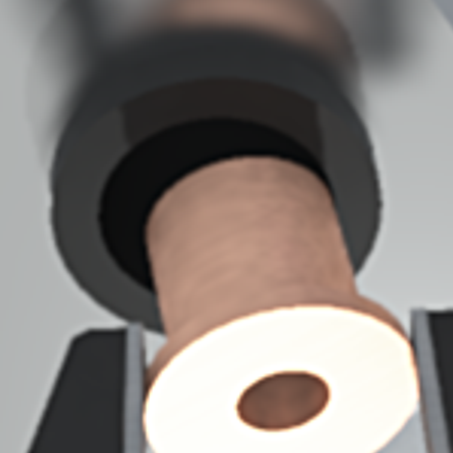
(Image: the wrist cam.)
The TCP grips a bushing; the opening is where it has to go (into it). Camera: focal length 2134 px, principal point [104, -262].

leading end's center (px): [240, 225]
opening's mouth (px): [216, 214]
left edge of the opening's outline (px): [98, 224]
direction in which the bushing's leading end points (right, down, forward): [-0.13, -0.57, 0.81]
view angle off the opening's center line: 39.4°
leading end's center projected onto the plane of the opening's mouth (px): [238, 212]

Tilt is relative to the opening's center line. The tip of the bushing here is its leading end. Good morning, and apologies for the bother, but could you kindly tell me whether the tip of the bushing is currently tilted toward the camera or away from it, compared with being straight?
Toward

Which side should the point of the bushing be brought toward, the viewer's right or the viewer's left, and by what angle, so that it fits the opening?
The viewer's right, 6.1°

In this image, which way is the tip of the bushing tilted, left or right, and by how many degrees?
Left, 6.1 degrees

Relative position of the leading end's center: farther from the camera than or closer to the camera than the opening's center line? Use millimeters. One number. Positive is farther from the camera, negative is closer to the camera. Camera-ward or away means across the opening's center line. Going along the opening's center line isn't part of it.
0.0

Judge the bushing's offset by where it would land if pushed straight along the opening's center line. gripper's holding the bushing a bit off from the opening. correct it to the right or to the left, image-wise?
to the left

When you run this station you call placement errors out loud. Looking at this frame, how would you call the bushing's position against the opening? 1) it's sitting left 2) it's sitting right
2
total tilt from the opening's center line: 11.1°
